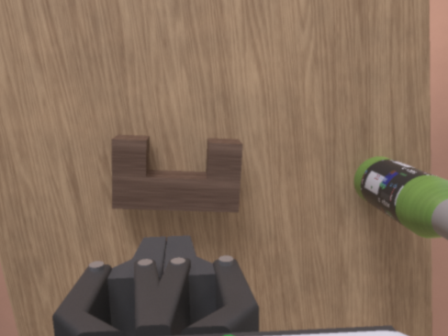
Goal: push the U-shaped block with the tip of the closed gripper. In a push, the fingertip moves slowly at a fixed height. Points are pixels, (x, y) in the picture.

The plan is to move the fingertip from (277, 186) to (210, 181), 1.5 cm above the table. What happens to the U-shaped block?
It slides along with almost no turn.
